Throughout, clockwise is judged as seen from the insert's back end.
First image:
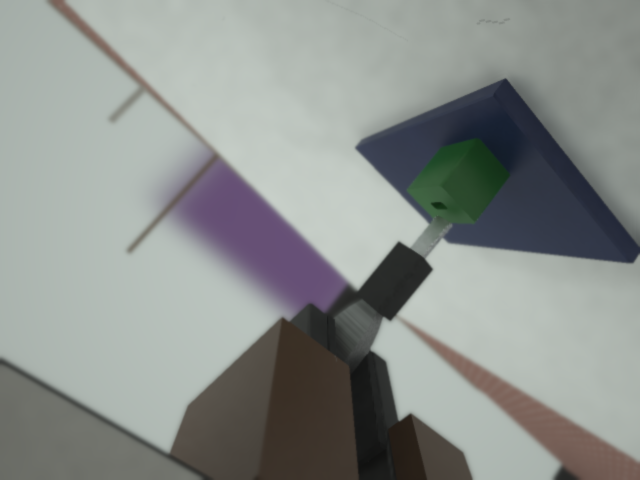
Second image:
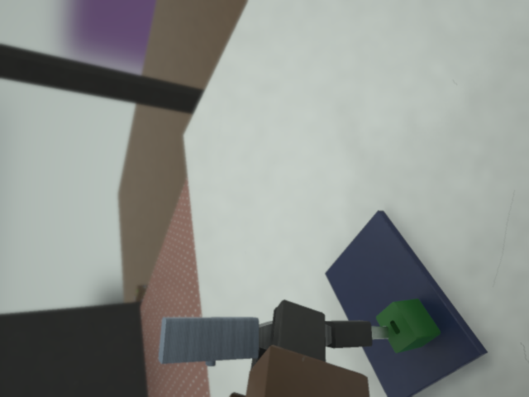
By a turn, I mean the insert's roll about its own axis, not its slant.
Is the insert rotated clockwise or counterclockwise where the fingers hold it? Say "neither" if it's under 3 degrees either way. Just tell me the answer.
Clockwise
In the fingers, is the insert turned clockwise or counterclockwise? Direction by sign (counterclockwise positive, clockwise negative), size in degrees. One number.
-31
